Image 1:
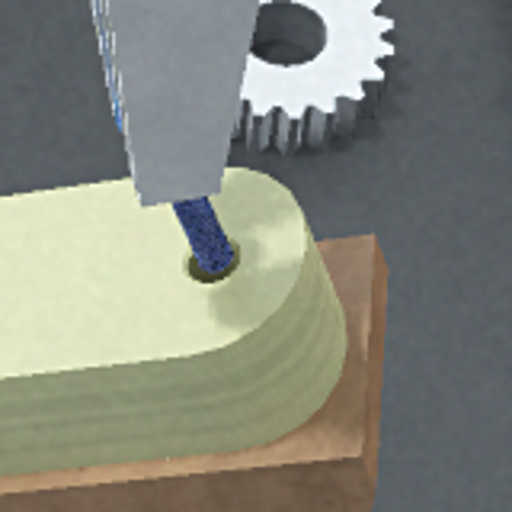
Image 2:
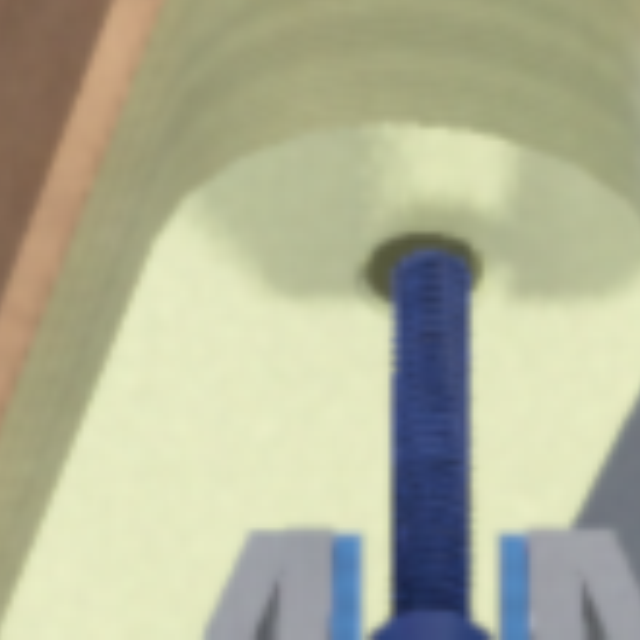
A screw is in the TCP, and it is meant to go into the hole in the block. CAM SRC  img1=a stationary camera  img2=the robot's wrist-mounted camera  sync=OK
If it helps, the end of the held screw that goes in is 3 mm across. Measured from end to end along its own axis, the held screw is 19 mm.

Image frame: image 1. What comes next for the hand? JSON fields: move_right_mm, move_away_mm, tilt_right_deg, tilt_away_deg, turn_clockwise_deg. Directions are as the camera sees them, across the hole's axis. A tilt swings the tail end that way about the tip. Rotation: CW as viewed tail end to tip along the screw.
{"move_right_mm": -0.4, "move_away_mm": 0.3, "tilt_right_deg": 0, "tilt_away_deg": 0, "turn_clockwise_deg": 0}
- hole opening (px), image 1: (211, 259)
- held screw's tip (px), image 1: (216, 259)
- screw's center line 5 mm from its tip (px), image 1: (198, 221)
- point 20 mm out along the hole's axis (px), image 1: (138, 101)
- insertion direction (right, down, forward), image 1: [0.35, 0.53, 0.77]
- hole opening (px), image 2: (423, 279)
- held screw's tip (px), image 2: (431, 275)
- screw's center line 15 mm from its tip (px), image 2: (430, 619)
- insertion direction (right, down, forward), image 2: [0.00, -0.57, 0.82]
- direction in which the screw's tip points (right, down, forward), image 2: [0.00, -0.58, 0.82]
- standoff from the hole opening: 0.2 mm
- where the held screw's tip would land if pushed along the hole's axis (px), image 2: (431, 271)
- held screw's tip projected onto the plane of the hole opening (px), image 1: (217, 260)
